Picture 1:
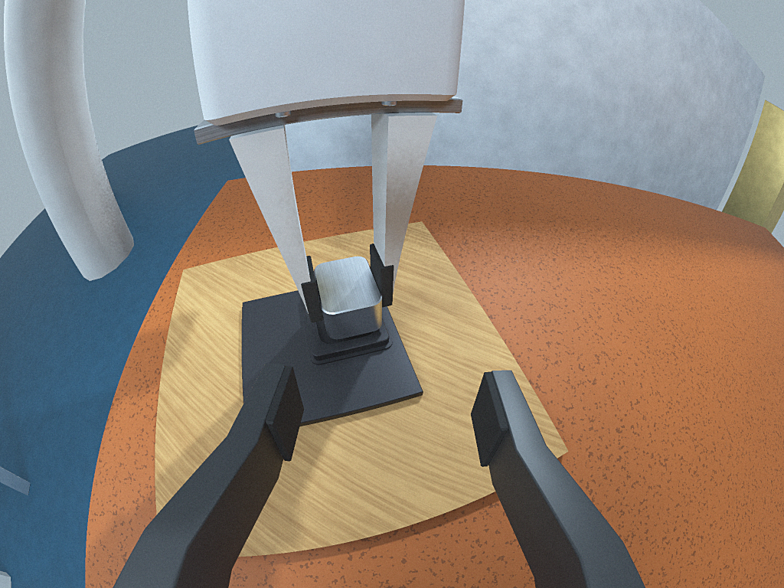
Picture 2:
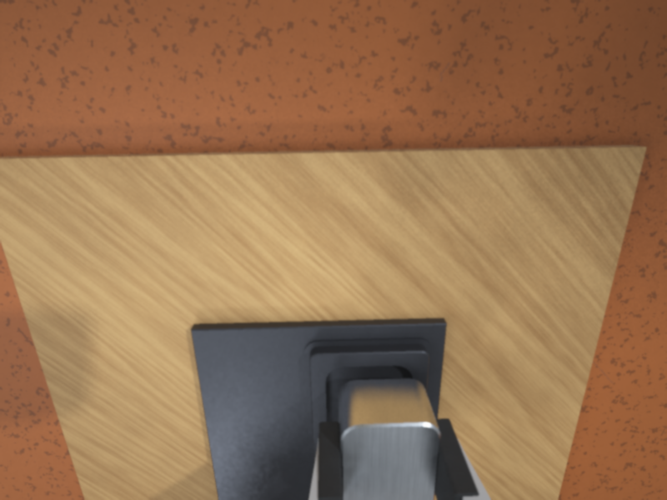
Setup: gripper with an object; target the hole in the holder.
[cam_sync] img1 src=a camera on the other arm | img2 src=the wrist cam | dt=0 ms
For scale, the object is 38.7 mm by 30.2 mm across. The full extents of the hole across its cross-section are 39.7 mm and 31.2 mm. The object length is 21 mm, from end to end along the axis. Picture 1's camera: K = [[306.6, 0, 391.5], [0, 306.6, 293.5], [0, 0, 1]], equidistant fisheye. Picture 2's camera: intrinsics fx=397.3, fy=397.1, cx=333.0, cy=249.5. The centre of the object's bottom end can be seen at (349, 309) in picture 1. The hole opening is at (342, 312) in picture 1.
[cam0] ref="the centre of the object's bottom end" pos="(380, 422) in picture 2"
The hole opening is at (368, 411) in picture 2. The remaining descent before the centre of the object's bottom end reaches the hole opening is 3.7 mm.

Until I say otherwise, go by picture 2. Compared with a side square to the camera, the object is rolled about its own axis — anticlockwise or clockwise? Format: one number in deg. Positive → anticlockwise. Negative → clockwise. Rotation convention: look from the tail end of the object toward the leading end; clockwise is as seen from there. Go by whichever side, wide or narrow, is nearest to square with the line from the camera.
-9
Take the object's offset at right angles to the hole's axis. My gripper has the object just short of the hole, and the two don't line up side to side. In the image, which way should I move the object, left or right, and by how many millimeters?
Left, 3.7 mm
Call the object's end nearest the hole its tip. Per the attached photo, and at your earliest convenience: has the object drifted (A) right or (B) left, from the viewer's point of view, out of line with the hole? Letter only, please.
A
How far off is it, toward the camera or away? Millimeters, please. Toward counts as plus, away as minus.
-2.3 mm
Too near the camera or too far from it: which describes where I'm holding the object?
Too far from it.
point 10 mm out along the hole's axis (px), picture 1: (340, 300)
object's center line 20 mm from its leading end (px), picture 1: (346, 283)
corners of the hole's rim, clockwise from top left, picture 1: (311, 294), (360, 284), (378, 333), (321, 346)
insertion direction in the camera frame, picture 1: [-0.02, 0.70, 0.72]
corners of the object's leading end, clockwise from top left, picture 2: (340, 380), (423, 378), (417, 460), (341, 462)
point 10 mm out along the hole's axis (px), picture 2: (371, 432)
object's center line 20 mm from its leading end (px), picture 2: (389, 470)
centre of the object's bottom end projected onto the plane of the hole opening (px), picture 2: (379, 414)
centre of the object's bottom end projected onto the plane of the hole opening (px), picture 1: (349, 313)
